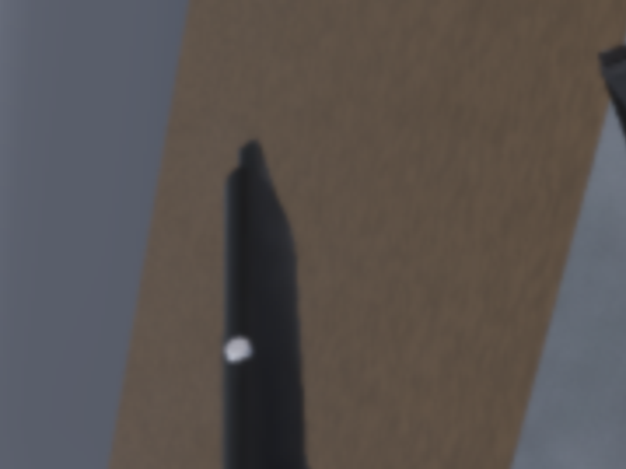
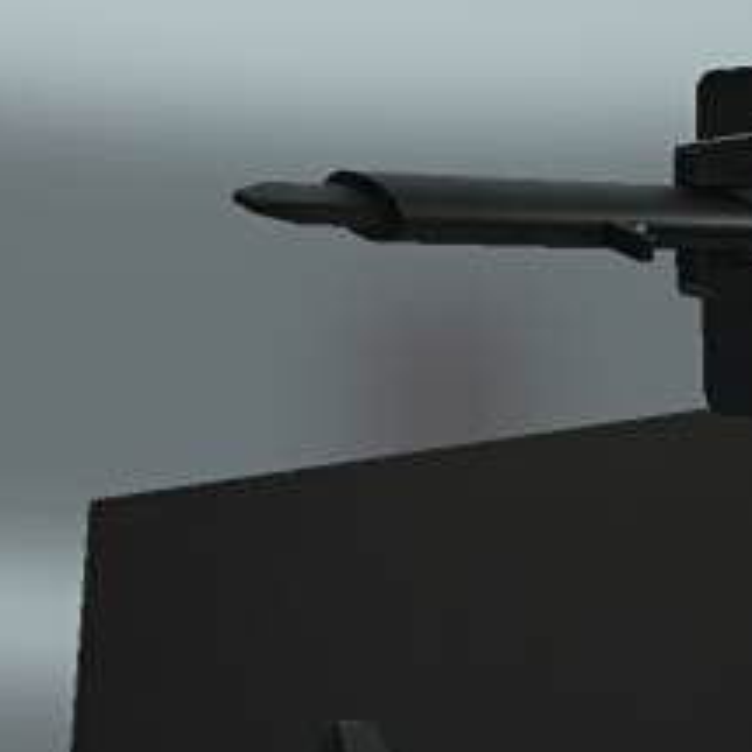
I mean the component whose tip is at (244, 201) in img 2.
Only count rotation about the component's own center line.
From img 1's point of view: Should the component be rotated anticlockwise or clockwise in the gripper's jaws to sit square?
Clockwise
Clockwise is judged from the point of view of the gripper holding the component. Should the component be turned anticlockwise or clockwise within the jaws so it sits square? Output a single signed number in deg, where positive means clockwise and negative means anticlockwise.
16
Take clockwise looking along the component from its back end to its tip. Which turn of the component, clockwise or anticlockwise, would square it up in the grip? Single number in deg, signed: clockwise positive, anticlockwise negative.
16
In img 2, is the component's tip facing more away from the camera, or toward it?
Toward
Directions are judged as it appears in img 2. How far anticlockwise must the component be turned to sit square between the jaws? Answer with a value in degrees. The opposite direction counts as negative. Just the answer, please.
16
